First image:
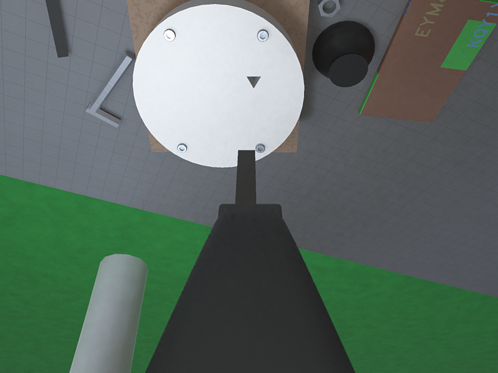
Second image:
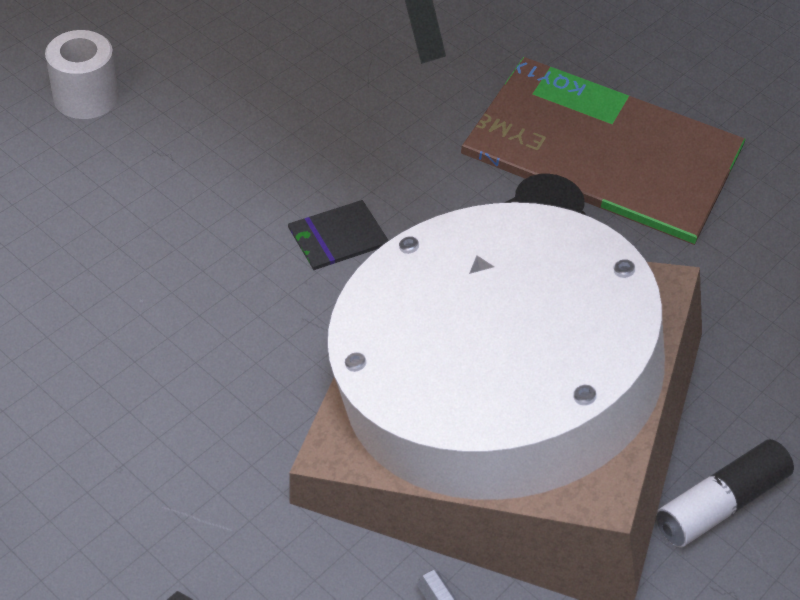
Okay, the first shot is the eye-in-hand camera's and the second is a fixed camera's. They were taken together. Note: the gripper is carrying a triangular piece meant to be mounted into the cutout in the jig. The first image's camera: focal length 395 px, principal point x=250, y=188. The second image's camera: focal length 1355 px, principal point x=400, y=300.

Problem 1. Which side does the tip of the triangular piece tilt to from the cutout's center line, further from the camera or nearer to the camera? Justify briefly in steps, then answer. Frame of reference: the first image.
If it were straight, the triangular piece would be seen about 31° from end-on
It's seen about 29° from end-on
Its back end leans 31 - 29 = 2° nearer to the camera, so its tip points further from the camera
Answer: Further
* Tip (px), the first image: x=246, y=154
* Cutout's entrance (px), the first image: x=253, y=80
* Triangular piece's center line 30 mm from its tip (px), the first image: x=246, y=193
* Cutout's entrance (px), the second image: x=480, y=265
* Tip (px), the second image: x=432, y=56
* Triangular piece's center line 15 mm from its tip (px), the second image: x=421, y=11
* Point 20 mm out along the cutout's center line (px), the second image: x=471, y=221
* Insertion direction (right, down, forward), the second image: [0.18, 0.68, 0.71]
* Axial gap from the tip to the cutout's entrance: 87.6 mm
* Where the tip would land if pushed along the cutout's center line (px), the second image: x=476, y=273
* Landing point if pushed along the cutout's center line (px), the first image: x=247, y=80
